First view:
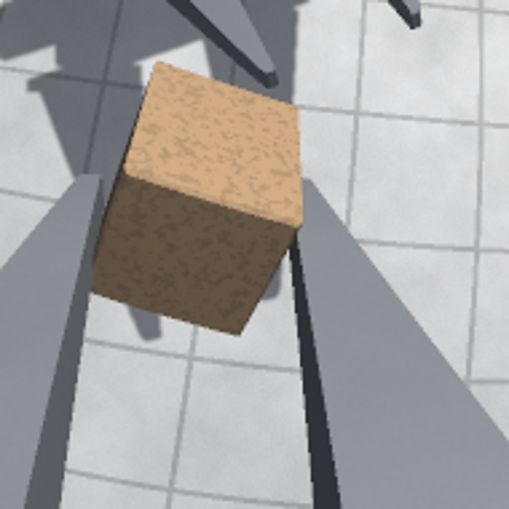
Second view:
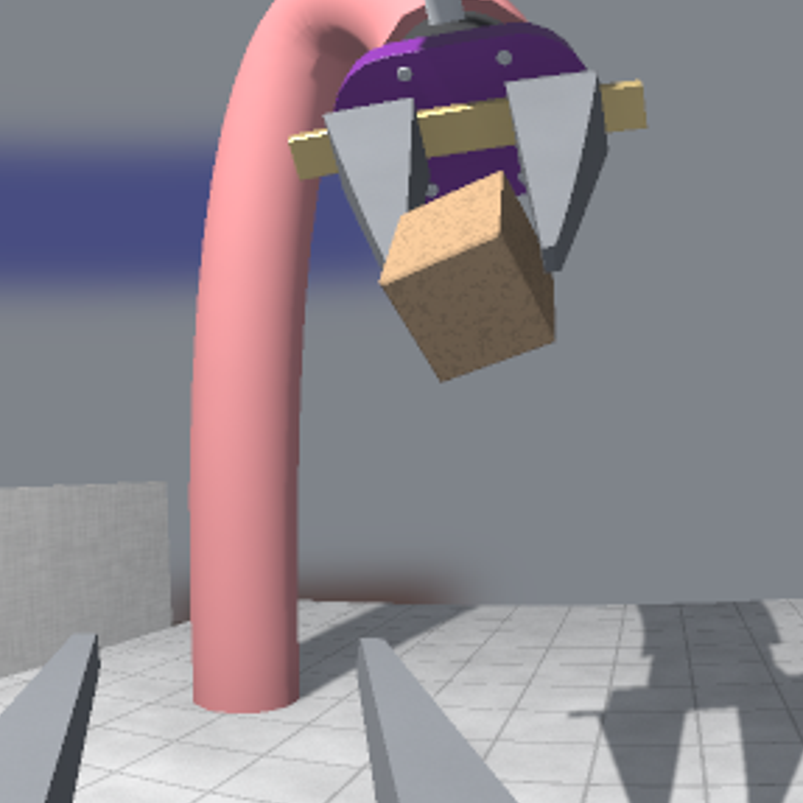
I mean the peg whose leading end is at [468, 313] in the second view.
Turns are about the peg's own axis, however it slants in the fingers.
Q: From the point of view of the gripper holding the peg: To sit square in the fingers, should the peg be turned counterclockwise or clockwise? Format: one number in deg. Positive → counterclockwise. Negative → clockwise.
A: 18
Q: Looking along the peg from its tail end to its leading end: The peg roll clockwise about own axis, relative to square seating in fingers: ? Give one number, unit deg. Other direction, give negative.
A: 18
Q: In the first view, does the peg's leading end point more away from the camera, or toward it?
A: Away
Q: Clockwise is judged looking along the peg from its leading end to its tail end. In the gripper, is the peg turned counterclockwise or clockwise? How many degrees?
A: Counterclockwise, 18 degrees
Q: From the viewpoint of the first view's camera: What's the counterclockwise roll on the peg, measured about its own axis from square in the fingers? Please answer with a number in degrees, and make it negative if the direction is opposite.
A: -18
